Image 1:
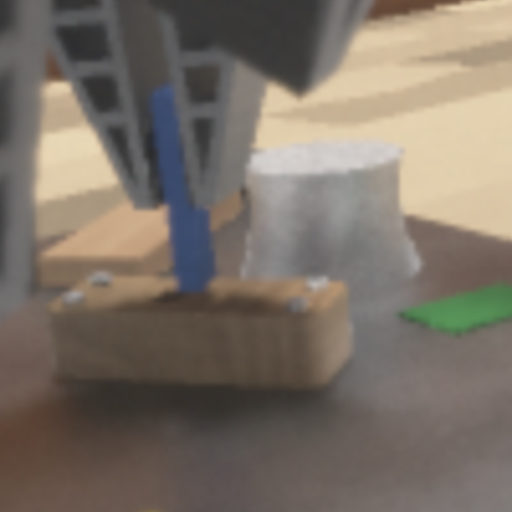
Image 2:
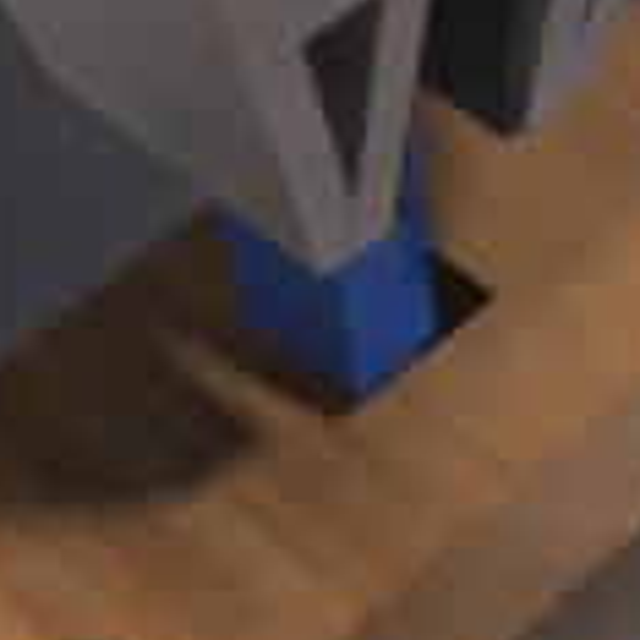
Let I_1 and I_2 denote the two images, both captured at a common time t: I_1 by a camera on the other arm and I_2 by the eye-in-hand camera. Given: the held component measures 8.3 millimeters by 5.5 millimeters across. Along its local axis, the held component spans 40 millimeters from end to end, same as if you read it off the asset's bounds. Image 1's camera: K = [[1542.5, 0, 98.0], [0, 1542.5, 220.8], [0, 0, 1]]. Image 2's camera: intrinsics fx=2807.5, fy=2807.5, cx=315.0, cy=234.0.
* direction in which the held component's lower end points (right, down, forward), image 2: [0.11, 0.70, 0.70]
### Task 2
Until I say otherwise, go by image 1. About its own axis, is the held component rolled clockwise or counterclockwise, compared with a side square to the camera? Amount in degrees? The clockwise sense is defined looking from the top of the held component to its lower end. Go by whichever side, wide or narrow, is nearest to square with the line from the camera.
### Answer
Can't tell exactly from this view: probably between 68 deg clockwise and 11 deg clockwise. A closer look or another angle would help.
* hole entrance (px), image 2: (400, 283)
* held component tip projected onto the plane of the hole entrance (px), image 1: (198, 294)
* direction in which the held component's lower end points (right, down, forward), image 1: [0.14, 0.94, 0.31]
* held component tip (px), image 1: (197, 283)
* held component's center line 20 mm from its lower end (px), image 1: (184, 188)
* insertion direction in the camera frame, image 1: [0.11, 0.97, 0.22]
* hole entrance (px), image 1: (170, 295)
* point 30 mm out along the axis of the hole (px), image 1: (156, 148)
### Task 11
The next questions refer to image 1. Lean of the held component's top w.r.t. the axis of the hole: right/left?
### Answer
left
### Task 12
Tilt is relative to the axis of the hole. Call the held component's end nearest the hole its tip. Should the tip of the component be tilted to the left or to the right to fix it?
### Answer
The tip should be tilted to the left.
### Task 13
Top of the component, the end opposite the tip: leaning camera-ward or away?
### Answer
Camera-ward
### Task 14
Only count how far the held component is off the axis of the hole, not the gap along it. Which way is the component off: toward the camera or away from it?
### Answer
Toward the camera, 1.2 mm.
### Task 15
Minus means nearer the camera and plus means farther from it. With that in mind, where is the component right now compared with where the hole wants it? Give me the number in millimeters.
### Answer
-1.2 mm
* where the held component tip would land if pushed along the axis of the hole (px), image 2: (338, 353)
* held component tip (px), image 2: (337, 324)
